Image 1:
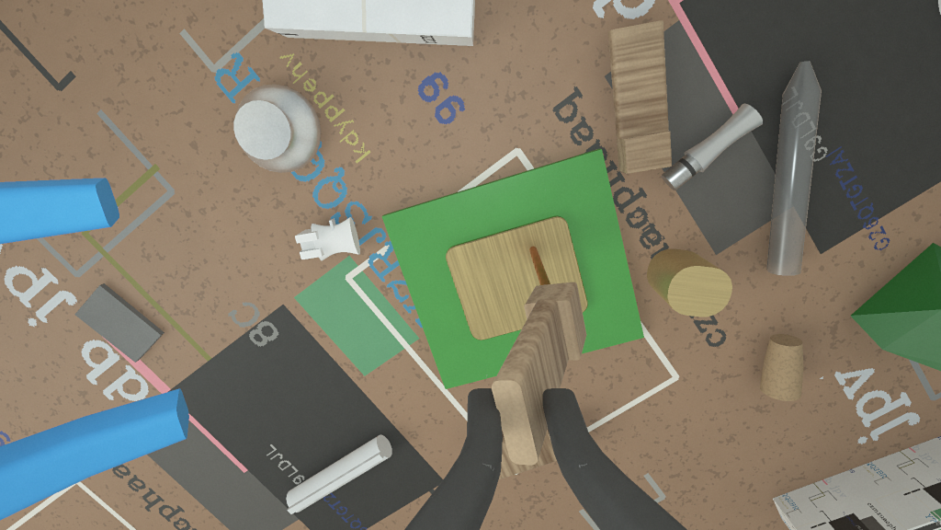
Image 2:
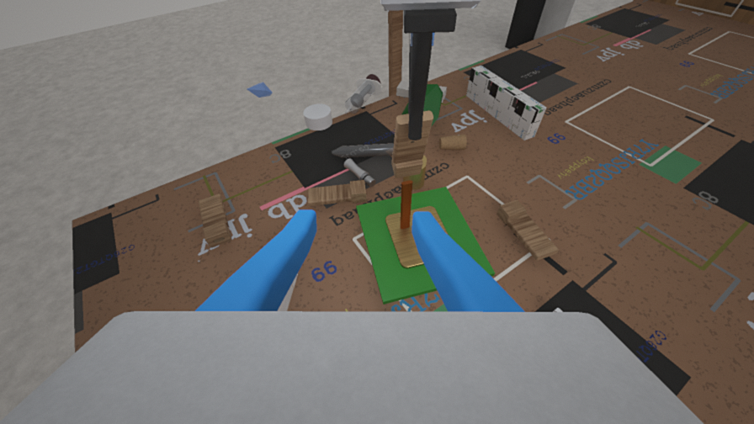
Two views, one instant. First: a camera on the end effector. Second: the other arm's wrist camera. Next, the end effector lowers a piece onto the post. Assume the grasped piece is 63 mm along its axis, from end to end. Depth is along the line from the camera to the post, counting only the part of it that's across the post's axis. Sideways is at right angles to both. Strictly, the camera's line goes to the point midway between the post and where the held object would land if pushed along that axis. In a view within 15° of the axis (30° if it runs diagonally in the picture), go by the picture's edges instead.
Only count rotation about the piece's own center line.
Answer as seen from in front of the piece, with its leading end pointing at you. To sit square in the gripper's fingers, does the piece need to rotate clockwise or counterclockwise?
Counterclockwise
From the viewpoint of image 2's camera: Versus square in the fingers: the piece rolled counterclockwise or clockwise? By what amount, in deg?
14° counterclockwise
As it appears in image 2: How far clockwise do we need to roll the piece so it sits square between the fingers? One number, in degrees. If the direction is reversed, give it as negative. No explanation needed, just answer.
14
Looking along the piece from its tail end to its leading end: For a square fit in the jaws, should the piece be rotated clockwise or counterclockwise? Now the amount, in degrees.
14° clockwise
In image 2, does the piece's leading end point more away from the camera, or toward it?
Away
